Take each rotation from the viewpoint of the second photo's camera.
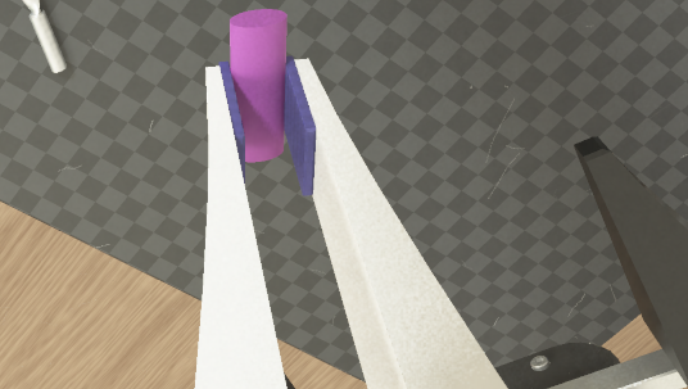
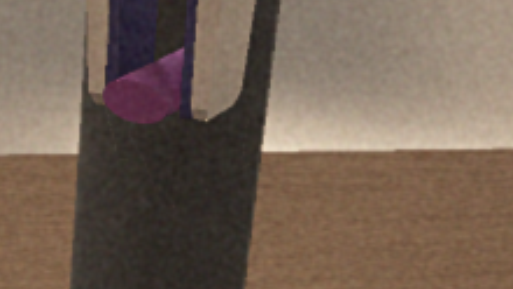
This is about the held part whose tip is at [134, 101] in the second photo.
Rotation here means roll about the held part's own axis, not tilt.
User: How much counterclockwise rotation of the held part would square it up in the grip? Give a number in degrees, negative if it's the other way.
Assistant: 7.2
